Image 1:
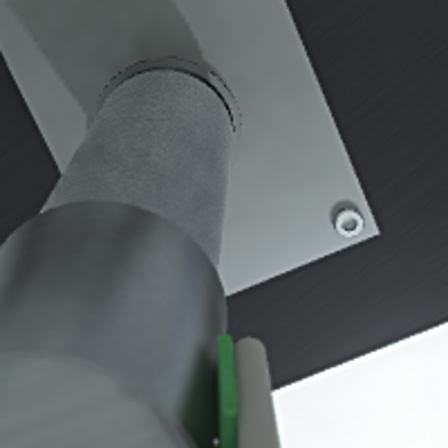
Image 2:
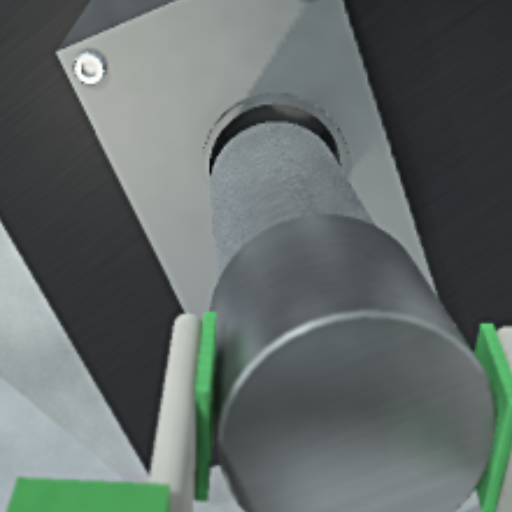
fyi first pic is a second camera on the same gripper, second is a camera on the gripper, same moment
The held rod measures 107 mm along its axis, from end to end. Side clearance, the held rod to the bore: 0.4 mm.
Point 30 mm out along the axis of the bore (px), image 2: (275, 226)

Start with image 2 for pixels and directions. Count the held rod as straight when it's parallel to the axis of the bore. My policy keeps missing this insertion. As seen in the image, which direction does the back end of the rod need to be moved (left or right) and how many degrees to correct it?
Left, 5 degrees

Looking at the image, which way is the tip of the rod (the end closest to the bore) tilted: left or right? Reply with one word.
left

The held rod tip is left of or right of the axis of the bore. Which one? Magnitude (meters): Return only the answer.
0.0001 m left
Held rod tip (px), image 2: (274, 188)
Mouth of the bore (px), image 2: (274, 168)
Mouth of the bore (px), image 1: (166, 134)
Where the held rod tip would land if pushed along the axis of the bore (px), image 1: (166, 129)

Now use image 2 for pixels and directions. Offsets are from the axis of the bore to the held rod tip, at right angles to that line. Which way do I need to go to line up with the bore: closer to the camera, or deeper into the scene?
Closer to the camera.

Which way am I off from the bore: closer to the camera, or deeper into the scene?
Deeper into the scene.
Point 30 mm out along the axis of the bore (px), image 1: (160, 167)
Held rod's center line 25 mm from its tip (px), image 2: (286, 224)
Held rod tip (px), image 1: (164, 137)
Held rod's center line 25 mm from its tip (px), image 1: (149, 182)
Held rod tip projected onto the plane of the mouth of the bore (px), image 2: (274, 173)
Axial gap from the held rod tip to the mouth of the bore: 0.0083 m

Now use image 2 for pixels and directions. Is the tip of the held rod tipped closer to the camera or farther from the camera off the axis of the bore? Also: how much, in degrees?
7° farther

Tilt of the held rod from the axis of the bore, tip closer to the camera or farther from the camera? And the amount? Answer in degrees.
7° farther
